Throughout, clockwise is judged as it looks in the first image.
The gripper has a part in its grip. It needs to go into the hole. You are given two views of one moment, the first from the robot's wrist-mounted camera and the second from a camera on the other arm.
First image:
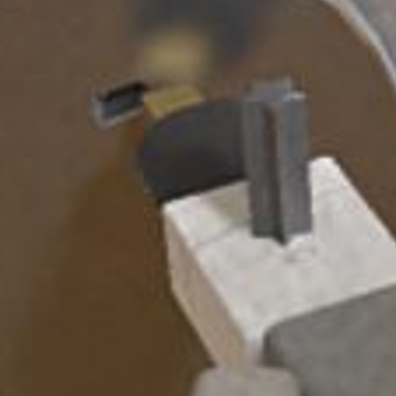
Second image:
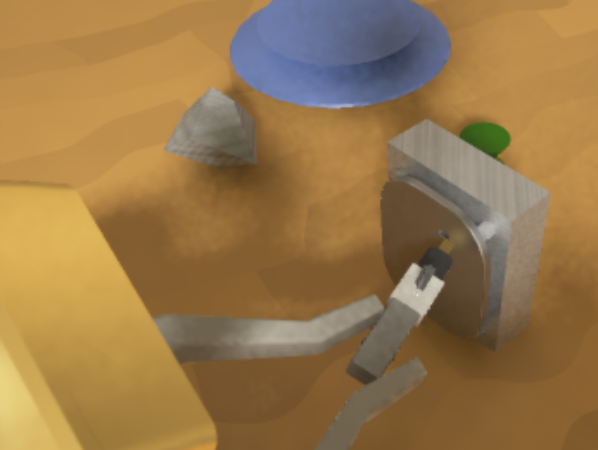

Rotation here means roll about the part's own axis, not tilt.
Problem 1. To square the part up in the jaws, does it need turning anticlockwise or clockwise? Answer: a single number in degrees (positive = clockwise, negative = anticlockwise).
1
